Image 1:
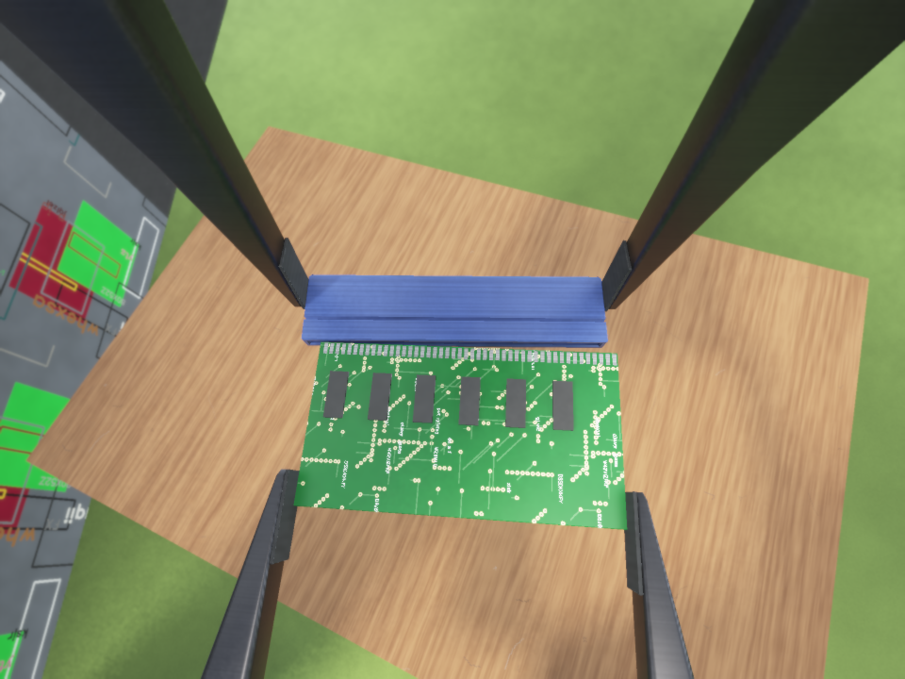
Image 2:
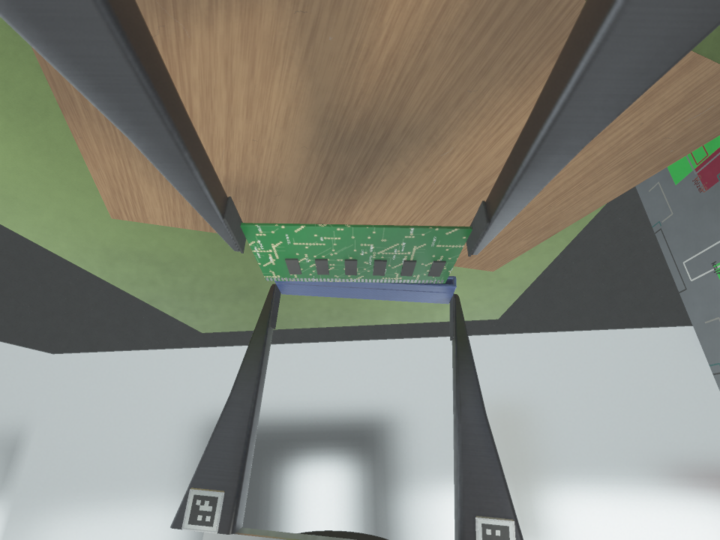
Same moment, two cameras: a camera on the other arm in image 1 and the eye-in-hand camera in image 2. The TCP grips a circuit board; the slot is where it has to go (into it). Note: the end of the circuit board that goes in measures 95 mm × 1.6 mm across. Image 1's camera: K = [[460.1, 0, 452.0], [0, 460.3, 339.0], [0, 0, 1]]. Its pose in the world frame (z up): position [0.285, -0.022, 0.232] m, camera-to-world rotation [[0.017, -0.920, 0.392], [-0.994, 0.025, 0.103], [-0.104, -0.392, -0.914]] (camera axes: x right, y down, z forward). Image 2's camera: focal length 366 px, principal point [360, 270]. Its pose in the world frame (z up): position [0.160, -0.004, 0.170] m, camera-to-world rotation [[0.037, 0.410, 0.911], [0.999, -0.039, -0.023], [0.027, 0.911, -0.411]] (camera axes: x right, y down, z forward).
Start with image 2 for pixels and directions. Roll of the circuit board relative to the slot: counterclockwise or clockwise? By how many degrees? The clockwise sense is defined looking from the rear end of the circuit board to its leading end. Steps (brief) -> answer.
Across its leading end, its midline runs from [271, 279] to [440, 282]
Matched to the slot, that would run from [272, 274] to [440, 287]
So it's rolled about 4° counterclockwise
Answer: Counterclockwise, 4°
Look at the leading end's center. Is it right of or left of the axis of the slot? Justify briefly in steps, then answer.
Leading end at [355, 281], slot at [363, 276]
Gap along the axis ≈ 2.7 mm
Pushed straight in, it lands at [356, 283]
Its miss has a component of 7.5 px left
Scale that way ≈ 1.85 px/mm
Offset = 7.5 / 1.85 = 4.1 mm
Answer: Left
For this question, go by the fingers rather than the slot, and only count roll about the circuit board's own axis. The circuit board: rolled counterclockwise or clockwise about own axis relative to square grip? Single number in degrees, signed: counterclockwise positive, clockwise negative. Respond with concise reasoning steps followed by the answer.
Across its leading end, its midline runs from [271, 279] to [440, 282]
Square in the fingers, that would run from [271, 279] to [440, 282]
So it's rolled about 0°
Answer: 0
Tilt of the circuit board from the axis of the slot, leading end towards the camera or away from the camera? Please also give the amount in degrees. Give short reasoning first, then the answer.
If it were straight, the circuit board would be seen about 27° from end-on
It's seen about 26° from end-on
Its rear end leans 27 - 26 = 1° towards the camera, so its leading end points away from the camera
Answer: Away, 1°
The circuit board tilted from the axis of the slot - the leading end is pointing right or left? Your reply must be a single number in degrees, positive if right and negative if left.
-3
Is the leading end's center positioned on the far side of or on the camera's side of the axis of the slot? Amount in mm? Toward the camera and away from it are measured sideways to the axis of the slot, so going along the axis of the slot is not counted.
Camera's side, 3.7 mm
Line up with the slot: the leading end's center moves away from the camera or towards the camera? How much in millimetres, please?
Away, 3.7 mm
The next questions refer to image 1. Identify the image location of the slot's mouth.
[454, 343]
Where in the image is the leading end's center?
[465, 347]
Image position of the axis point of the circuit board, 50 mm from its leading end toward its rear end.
[455, 513]
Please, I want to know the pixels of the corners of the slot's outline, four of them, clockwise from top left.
[311, 341], [597, 343], [595, 346], [314, 344]
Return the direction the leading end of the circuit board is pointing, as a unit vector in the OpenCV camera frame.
[0.06, -0.94, 0.33]
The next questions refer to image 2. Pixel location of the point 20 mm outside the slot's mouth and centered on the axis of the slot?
[361, 258]
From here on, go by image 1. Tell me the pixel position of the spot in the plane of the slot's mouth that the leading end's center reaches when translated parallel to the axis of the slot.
[465, 339]
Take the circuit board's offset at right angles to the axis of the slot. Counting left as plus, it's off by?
-3.5 mm
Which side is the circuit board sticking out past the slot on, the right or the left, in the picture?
right
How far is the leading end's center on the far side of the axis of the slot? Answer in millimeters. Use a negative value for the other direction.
-4.3
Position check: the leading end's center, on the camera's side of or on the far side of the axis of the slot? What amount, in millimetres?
Camera's side, 4.3 mm
